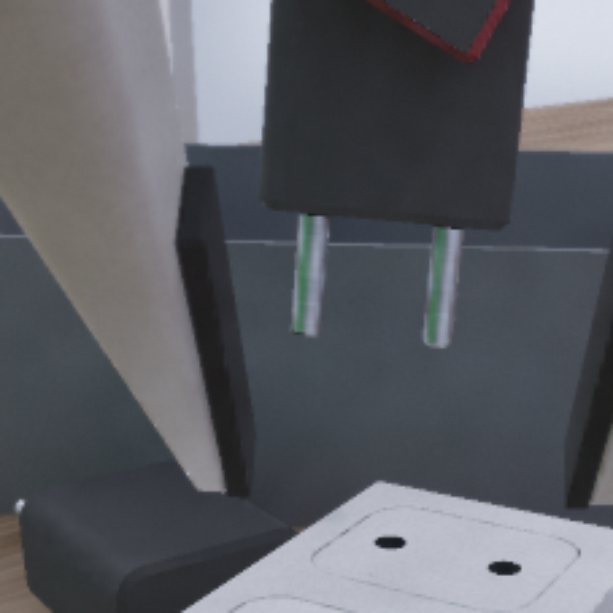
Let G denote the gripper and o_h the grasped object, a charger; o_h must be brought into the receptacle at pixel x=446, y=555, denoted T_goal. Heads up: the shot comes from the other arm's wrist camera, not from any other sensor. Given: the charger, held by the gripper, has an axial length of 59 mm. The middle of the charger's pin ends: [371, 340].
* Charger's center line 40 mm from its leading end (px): [397, 47]
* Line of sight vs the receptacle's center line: 65 degrees
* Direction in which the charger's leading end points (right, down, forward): [-0.09, 0.96, 0.27]
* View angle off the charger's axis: 84 degrees
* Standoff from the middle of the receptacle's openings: 30.8 mm
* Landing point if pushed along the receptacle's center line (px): [372, 535]
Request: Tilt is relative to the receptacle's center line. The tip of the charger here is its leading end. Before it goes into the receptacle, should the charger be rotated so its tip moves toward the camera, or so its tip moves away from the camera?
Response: It should be rotated so its tip moves away from the camera.
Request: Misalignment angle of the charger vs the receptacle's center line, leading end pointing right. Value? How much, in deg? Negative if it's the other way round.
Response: -5
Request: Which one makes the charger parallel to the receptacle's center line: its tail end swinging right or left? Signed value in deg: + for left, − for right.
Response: +5
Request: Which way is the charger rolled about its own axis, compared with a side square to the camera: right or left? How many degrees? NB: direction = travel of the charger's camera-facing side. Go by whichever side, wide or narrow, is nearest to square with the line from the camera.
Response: Right, 3 degrees
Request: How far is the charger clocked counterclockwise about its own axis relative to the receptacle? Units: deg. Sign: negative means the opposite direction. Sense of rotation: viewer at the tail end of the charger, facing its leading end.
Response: +31
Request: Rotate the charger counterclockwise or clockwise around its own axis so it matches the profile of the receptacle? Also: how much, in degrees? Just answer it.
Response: Clockwise, 31 degrees
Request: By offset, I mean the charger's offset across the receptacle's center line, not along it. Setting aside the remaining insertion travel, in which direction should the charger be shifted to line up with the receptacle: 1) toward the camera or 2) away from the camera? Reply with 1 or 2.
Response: 1
